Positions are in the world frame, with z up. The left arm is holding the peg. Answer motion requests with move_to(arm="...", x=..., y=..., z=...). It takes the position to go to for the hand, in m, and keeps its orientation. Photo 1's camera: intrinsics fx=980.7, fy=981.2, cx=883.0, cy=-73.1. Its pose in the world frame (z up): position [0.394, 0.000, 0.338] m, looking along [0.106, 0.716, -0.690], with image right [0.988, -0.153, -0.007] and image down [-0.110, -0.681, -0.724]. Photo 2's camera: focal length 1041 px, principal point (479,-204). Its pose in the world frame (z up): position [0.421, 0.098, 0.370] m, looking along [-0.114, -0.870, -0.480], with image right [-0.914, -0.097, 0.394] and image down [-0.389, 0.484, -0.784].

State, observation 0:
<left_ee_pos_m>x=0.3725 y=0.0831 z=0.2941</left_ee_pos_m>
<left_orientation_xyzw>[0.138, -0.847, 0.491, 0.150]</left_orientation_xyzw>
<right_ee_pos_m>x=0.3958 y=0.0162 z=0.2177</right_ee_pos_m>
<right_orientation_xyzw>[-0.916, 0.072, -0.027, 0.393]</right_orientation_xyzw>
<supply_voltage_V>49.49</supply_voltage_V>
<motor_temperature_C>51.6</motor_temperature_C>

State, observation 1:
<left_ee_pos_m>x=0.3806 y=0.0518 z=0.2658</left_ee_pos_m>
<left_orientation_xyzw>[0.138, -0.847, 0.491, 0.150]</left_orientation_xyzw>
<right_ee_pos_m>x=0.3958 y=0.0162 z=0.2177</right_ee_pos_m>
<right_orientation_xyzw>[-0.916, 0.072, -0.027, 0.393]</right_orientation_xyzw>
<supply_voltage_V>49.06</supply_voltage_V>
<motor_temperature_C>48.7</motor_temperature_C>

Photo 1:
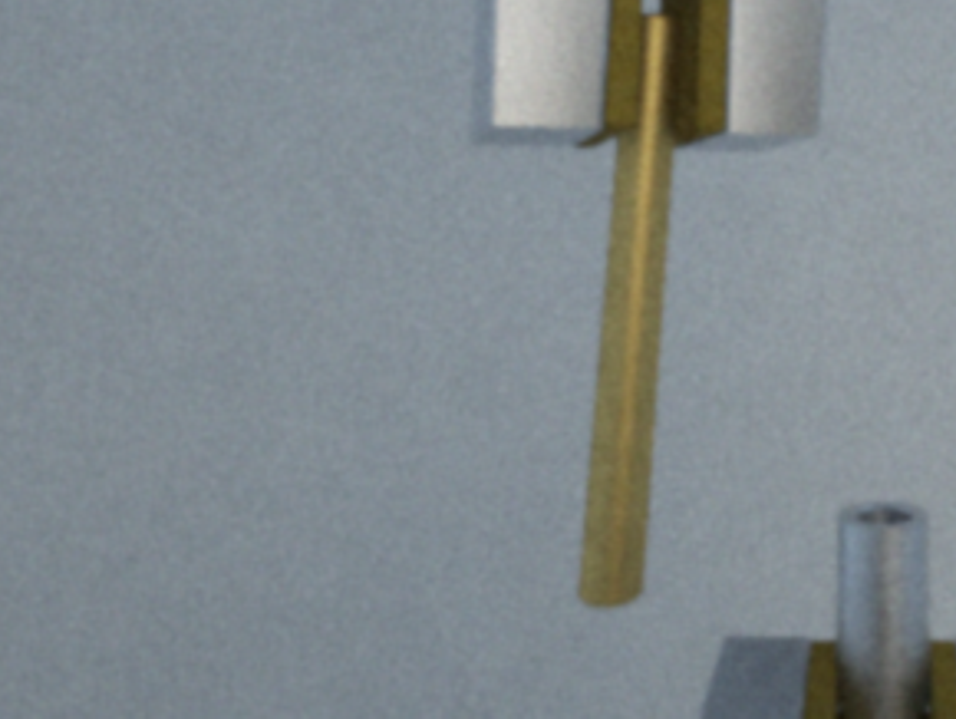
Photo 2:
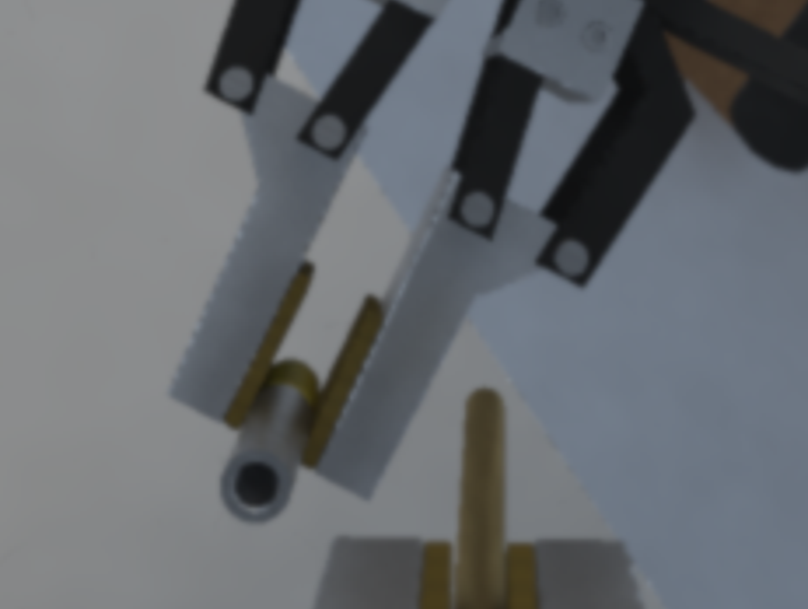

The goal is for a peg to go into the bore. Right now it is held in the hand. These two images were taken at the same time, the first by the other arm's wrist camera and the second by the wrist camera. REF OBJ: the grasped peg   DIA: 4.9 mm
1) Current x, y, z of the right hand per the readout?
x=0.3958 y=0.0162 z=0.2177
